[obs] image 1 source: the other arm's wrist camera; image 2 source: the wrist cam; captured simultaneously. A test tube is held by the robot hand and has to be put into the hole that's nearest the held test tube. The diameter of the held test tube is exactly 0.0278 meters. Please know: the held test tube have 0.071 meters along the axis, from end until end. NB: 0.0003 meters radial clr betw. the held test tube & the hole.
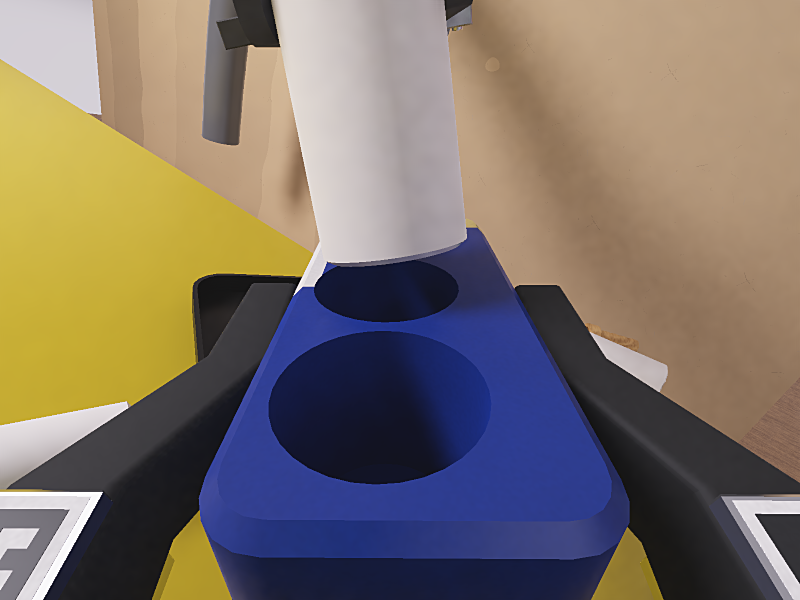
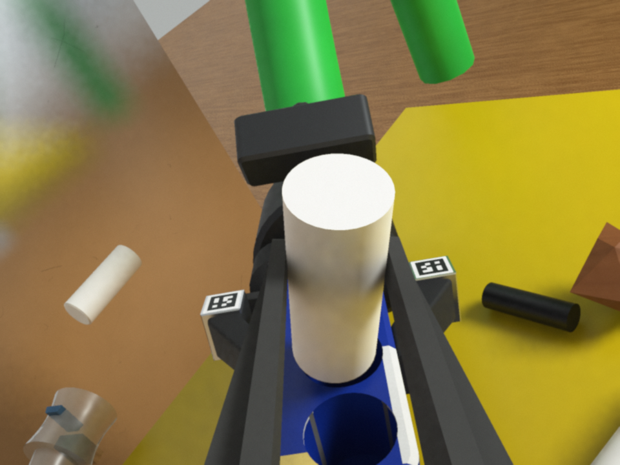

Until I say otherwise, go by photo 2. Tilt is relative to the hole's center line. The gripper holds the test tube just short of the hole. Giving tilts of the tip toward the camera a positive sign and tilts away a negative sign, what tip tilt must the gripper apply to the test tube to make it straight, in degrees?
+14°
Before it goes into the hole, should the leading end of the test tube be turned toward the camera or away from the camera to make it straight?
toward
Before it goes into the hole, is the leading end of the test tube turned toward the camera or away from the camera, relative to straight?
away
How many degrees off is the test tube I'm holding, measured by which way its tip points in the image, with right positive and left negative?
-8°
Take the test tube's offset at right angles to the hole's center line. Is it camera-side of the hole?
Yes.
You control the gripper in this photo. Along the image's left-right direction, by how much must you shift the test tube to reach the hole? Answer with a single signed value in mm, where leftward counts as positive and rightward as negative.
-1.9 mm
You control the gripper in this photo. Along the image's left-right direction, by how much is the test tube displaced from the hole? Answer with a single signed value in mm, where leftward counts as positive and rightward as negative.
+1.9 mm
